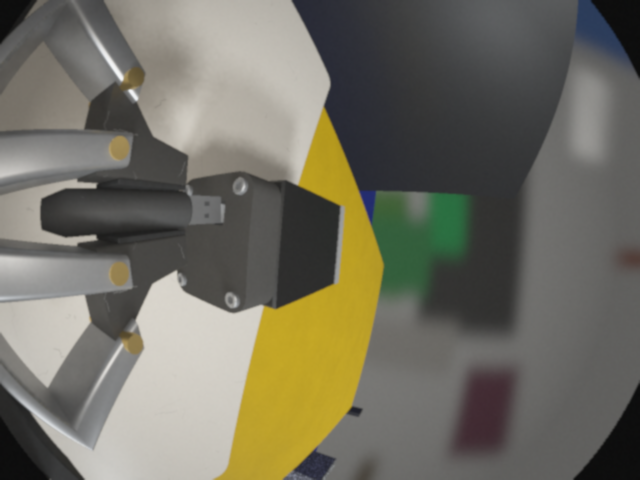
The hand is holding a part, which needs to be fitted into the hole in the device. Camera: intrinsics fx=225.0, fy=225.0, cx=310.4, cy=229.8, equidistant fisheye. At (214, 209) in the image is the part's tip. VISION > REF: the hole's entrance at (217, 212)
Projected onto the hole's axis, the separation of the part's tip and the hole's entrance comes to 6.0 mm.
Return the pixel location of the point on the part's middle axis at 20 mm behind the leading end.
(157, 210)
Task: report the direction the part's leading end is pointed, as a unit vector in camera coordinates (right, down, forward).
[0.47, -0.06, 0.88]
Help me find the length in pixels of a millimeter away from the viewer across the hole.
1.7
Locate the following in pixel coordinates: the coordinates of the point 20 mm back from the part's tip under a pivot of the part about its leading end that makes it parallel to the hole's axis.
(159, 201)
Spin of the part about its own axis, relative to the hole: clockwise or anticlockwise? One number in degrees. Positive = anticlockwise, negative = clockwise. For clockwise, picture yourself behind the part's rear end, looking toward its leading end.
0
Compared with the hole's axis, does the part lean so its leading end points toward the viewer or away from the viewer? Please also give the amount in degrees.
1° toward
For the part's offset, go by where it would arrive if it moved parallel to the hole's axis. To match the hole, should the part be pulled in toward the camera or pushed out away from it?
Pushed out
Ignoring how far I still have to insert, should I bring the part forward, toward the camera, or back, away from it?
I should bring it back.
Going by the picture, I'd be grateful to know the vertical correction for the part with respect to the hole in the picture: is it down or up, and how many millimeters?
Down, 0.8 mm
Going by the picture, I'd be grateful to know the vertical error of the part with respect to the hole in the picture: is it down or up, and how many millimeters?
Up, 0.8 mm
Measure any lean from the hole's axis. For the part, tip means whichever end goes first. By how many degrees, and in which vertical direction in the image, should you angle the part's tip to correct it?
7° down
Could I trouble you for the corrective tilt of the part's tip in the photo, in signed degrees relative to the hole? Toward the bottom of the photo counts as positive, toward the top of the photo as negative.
+7°
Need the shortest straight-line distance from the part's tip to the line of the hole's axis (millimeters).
5.9
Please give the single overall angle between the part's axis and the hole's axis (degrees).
7
